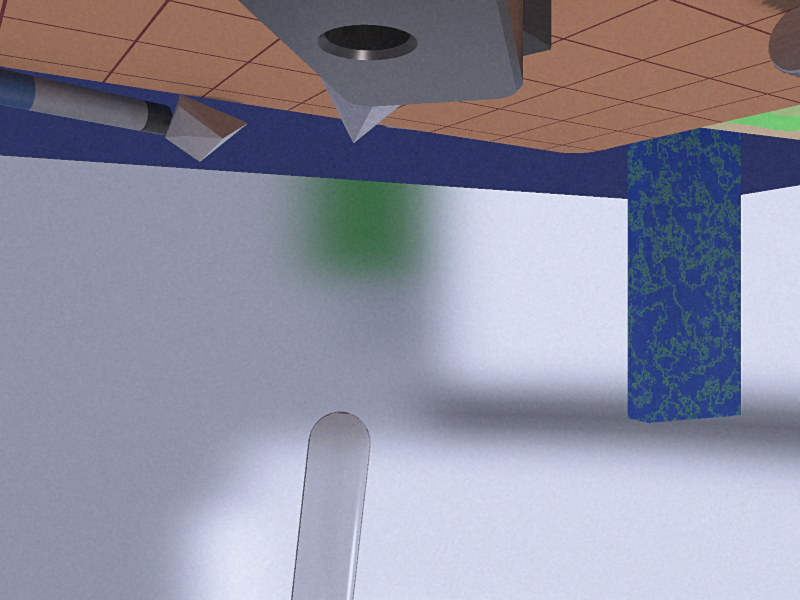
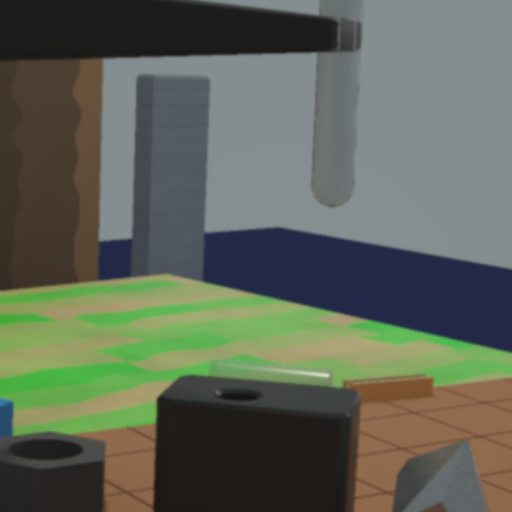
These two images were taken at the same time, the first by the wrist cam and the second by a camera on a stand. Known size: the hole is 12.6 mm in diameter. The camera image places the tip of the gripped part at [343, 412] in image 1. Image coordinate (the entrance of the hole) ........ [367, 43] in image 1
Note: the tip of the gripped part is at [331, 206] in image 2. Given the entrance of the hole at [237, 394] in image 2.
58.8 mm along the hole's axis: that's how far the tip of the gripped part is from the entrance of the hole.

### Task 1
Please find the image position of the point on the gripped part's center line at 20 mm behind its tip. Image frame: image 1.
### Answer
[331, 518]

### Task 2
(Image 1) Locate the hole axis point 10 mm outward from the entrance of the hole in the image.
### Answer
[367, 111]

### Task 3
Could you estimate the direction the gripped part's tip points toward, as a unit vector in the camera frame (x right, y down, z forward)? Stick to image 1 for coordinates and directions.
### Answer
[0.11, -0.99, -0.04]

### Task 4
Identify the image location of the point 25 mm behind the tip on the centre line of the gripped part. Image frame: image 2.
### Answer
[336, 116]

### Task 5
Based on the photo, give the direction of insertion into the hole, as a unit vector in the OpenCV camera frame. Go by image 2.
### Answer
[-0.05, 0.98, 0.20]

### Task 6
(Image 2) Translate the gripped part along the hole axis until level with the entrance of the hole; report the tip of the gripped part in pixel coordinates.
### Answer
[319, 412]

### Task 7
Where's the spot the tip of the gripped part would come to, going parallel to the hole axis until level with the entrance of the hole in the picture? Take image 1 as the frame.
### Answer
[343, 97]

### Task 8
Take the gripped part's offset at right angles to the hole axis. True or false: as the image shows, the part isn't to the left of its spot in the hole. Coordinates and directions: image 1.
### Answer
False

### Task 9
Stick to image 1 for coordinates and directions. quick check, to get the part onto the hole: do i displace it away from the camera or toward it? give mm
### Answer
toward the camera, 28.4 mm

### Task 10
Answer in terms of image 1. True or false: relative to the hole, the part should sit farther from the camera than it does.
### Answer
False

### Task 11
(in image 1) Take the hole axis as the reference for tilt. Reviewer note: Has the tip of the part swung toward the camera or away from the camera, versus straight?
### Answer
The tip has swung 3° toward the camera.

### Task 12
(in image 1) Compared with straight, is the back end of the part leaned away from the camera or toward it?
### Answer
Away from the camera

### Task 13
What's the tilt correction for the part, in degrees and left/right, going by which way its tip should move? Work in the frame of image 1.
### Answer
6° left

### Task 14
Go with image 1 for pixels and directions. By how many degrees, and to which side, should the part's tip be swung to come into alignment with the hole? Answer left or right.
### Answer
6 degrees, left
